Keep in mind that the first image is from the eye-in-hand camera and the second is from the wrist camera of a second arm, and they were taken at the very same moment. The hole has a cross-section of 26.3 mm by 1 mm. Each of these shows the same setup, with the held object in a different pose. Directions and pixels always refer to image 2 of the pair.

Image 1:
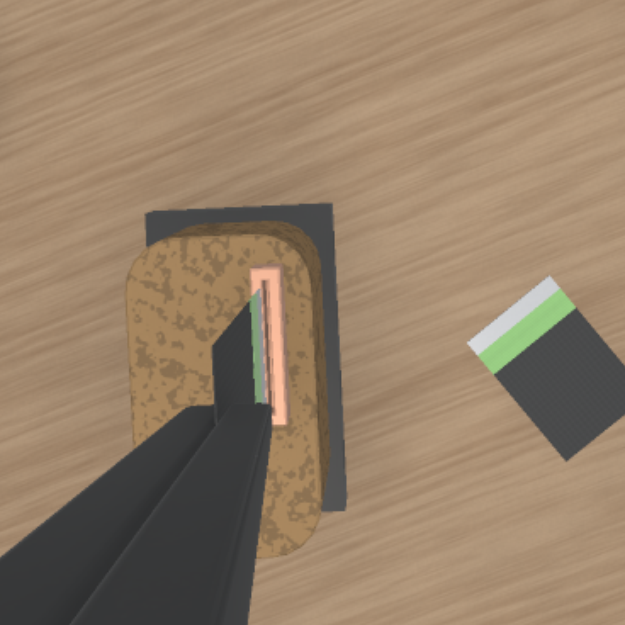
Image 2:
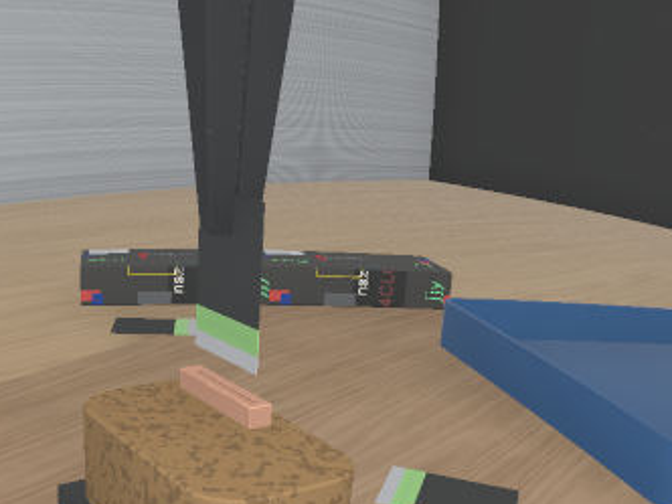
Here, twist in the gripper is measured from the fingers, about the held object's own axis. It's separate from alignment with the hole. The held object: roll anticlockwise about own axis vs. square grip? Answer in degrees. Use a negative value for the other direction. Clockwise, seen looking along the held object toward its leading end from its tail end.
0.0

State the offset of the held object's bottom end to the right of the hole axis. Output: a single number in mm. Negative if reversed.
0

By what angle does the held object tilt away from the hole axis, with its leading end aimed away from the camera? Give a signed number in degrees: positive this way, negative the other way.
0.0

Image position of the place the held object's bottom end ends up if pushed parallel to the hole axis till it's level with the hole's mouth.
[223, 384]

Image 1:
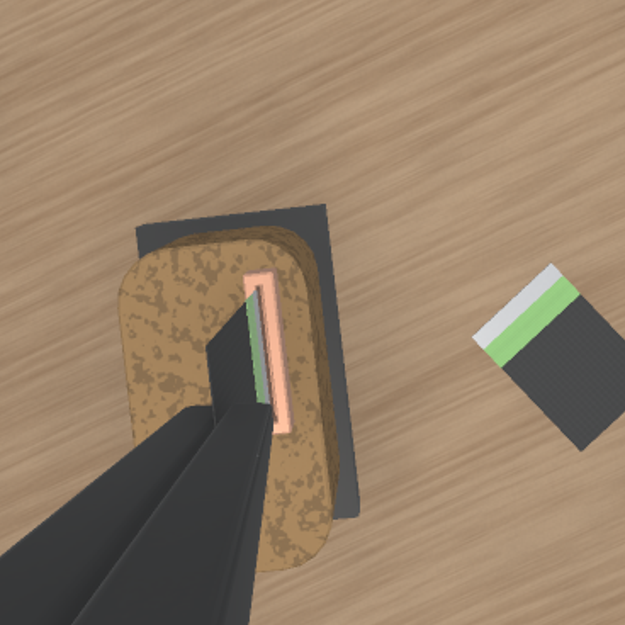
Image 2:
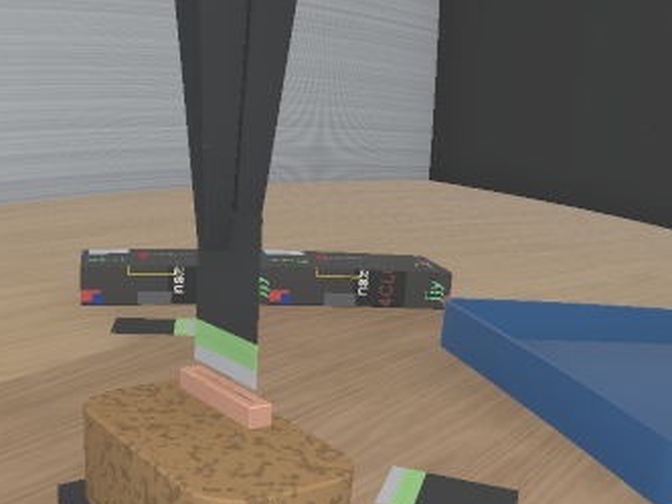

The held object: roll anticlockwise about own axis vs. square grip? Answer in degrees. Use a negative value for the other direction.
3.8

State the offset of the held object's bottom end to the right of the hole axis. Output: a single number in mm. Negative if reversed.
0

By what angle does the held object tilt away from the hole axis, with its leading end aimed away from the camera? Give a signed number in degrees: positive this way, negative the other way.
-0.3

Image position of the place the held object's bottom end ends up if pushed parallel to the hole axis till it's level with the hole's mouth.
[223, 384]
